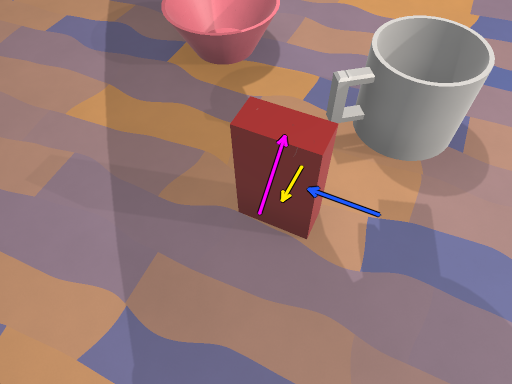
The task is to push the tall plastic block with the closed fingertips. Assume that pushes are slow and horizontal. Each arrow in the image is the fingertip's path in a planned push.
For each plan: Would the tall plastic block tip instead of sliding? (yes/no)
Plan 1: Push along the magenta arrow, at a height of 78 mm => yes
